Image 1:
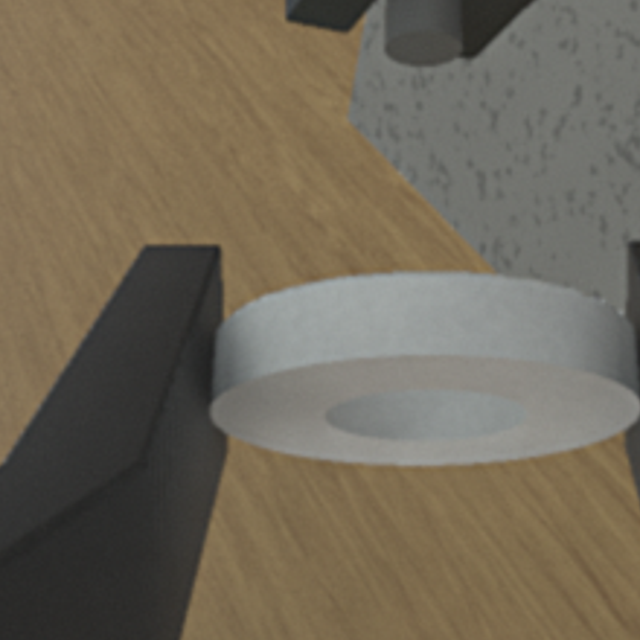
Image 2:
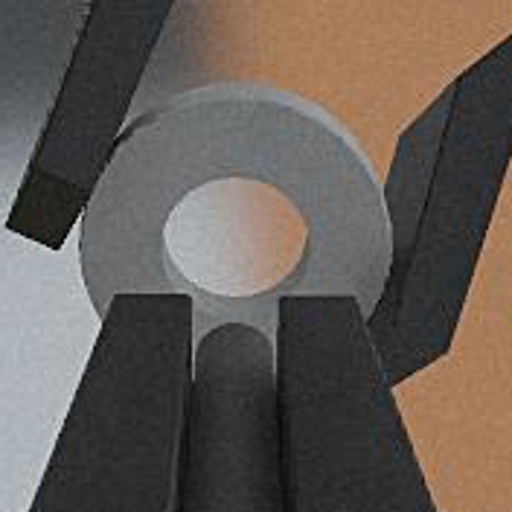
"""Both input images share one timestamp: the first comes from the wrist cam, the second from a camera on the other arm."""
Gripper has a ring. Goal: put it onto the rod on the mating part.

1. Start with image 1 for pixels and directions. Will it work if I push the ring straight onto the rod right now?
Yes. It's lined up and straight, so guide it straight on.
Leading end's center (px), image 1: [425, 340]
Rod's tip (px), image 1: [423, 49]
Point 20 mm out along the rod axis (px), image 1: [425, 294]
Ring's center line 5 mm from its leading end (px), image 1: [426, 413]
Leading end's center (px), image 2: [235, 249]
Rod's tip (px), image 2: [234, 360]
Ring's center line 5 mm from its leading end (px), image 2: [235, 229]
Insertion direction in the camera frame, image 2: [-0.01, 0.18, -0.98]
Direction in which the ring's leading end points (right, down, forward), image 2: [-0.01, 0.18, -0.98]
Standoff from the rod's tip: 23 mm
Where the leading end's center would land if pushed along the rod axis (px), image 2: [234, 360]
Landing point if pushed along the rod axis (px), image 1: [423, 49]
